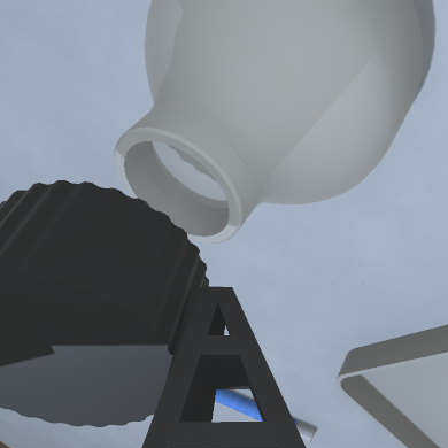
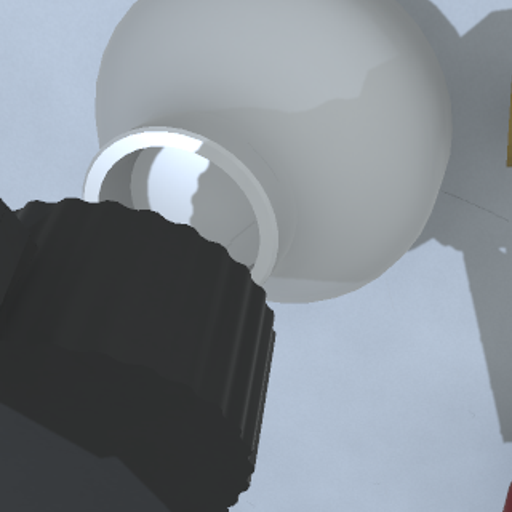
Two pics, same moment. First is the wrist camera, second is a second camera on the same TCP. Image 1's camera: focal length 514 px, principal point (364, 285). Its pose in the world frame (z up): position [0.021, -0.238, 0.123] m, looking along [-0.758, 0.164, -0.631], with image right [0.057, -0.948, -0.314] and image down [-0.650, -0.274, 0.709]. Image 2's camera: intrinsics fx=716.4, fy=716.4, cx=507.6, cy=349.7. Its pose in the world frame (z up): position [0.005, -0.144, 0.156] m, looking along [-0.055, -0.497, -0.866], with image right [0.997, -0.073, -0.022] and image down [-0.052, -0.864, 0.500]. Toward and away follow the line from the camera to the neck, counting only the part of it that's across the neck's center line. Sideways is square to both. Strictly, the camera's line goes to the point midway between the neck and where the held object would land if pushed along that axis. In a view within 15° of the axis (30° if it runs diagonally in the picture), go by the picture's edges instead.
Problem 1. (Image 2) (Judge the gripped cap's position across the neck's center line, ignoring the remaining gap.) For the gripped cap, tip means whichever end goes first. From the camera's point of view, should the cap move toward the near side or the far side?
Toward the far side.

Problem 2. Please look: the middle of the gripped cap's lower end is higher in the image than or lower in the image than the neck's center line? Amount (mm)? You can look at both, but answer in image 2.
lower, 4 mm

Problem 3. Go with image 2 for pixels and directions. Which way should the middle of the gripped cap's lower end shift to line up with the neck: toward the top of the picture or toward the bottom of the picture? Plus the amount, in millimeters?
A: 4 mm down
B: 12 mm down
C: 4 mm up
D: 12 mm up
C

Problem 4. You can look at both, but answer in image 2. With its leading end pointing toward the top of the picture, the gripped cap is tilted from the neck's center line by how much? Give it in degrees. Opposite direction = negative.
+19

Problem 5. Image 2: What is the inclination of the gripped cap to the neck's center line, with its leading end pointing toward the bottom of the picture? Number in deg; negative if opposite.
-19
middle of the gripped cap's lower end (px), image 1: (104, 268)
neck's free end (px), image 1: (176, 192)
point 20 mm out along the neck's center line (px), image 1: (117, 257)
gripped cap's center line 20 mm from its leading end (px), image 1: (55, 361)
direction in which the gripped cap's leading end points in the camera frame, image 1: [-0.01, -0.69, 0.72]
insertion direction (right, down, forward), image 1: [0.31, -0.71, 0.63]
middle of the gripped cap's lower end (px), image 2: (125, 316)
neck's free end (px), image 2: (179, 226)
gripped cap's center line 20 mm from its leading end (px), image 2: (76, 454)
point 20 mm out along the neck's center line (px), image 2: (113, 281)
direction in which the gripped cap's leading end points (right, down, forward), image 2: [-0.10, -0.74, 0.66]
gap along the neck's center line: 25 mm
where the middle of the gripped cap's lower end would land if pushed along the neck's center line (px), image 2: (206, 240)
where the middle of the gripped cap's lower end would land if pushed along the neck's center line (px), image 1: (183, 182)

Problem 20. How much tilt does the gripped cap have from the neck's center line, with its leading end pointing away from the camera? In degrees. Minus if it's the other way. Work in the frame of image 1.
+17
